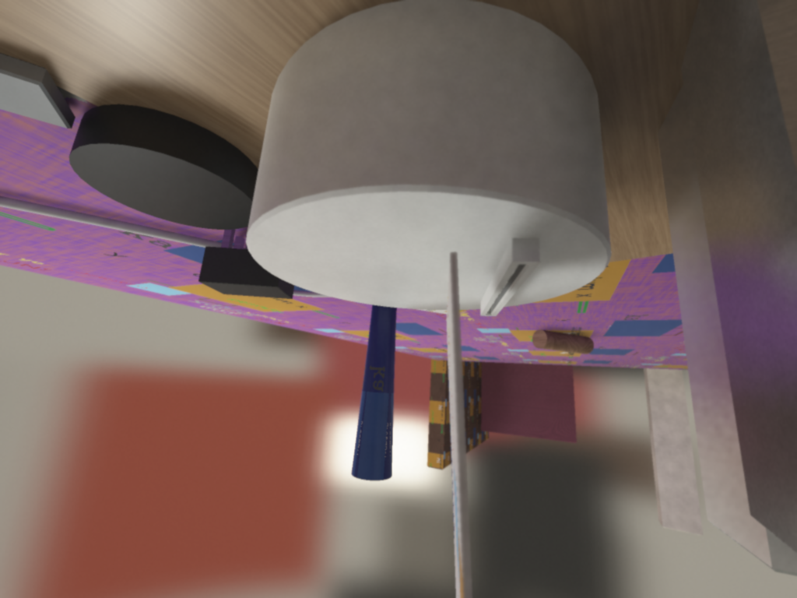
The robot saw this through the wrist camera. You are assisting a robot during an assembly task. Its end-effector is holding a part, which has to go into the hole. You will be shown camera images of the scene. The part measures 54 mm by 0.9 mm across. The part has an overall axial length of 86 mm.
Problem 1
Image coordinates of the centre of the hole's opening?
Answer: (501, 297)

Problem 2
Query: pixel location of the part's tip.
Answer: (449, 297)

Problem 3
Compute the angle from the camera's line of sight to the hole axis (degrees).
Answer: 76 deg

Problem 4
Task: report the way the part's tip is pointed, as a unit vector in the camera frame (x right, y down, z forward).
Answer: [0.00, -0.98, 0.22]

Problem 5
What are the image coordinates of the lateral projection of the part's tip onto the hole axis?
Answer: (501, 322)

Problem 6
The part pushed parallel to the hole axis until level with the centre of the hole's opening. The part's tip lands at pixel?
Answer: (450, 264)

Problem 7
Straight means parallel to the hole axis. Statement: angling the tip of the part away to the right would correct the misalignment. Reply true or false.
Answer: true

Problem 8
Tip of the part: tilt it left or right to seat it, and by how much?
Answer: Right by 4°

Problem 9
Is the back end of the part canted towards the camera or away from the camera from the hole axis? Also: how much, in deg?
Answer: Away, 1 deg

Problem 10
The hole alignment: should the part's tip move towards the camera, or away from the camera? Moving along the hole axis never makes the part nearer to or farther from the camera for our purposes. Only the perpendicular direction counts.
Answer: Away

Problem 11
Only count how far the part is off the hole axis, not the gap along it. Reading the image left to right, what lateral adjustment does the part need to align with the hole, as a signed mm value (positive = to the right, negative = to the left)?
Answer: +12.0 mm

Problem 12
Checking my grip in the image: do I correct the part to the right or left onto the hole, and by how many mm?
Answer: Right, 12.0 mm
